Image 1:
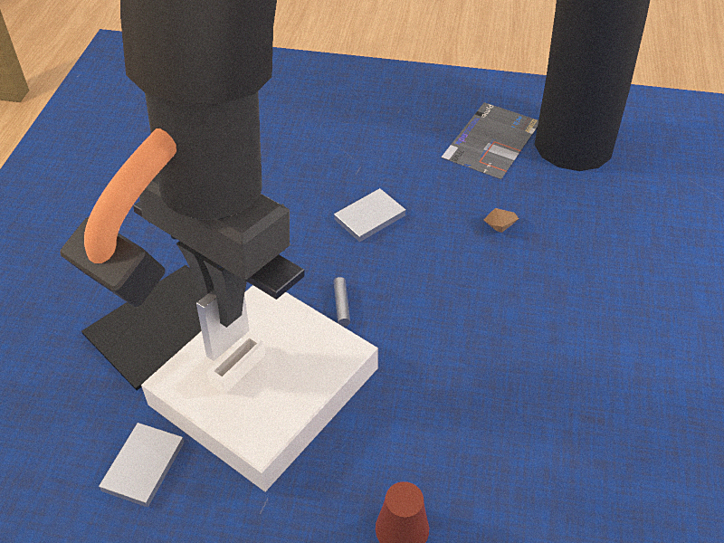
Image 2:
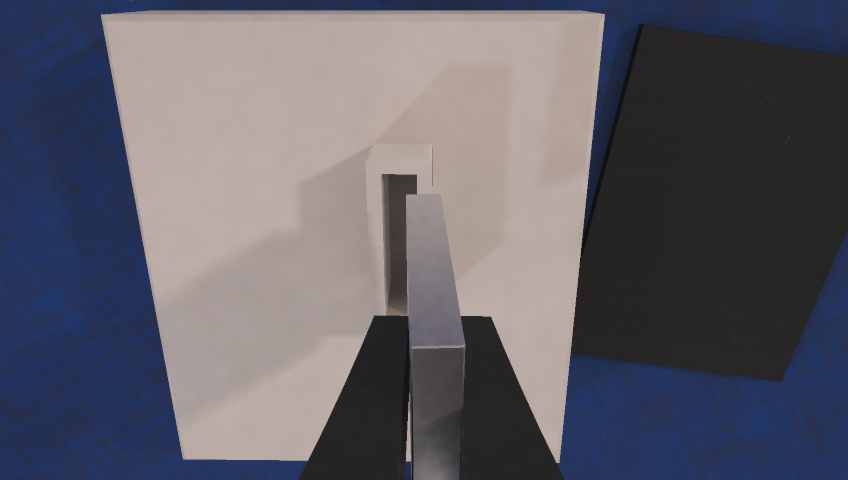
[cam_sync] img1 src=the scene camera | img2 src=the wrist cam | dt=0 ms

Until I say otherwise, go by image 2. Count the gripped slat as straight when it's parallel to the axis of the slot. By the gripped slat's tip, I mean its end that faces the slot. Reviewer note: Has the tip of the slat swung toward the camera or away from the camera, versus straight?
The tip has swung 4° toward the camera.
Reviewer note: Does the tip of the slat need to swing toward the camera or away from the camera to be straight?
The tip needs to swing 4° away from the camera.
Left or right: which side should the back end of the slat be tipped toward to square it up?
Left
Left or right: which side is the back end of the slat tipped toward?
Right
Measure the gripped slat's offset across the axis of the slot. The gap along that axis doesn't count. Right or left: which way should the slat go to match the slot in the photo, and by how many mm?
Left, 4.8 mm
